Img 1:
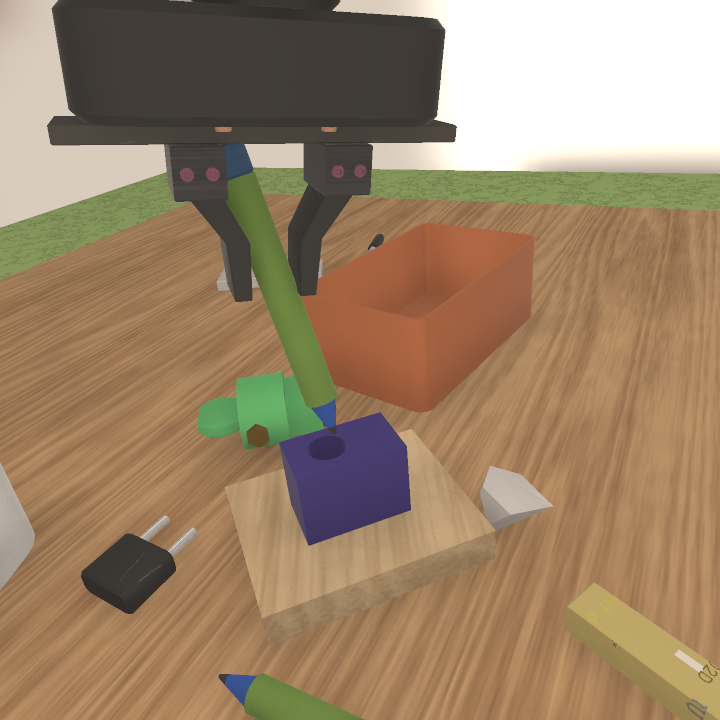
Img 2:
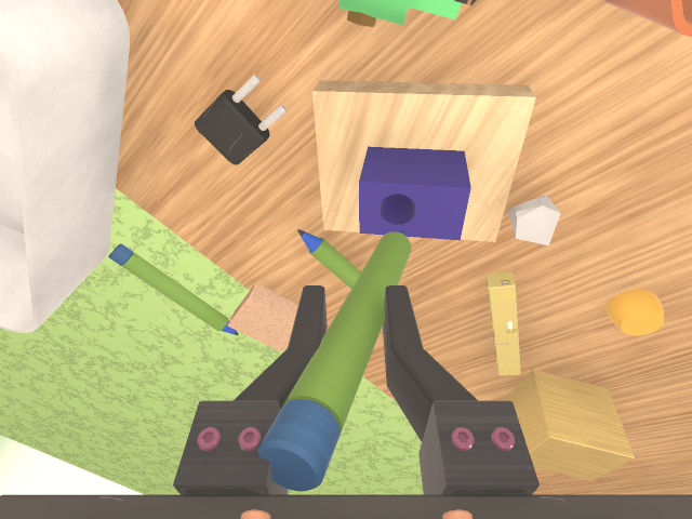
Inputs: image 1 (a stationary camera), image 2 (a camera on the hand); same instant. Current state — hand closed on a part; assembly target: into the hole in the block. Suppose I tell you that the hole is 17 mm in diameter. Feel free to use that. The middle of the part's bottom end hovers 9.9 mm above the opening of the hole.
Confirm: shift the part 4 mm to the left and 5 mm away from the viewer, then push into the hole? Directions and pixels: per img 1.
Not yet. Tilt the part's rear end 12 deg to the right and 11 deg toward the viewer, pivoting on its leading end. Then make that move, and slide it straight in.
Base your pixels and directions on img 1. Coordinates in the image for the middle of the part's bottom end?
(334, 433)
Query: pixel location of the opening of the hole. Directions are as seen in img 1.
(326, 447)
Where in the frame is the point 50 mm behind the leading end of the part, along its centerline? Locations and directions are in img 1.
(293, 325)
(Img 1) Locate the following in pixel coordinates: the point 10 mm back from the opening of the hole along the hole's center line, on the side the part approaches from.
(324, 428)
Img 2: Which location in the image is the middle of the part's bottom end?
(402, 232)
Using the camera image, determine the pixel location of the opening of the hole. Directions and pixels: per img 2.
(397, 209)
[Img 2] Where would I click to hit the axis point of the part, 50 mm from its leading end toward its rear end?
(376, 286)
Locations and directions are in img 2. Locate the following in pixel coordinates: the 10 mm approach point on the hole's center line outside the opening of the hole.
(396, 222)
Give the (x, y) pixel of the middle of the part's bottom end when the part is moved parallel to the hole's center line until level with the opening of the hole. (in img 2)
(403, 219)
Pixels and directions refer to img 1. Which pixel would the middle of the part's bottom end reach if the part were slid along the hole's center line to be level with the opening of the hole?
(337, 452)
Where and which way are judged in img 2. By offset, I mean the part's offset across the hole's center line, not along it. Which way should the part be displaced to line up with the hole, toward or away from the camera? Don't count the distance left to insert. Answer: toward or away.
toward
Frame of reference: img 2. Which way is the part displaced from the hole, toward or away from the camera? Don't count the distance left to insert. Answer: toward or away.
away
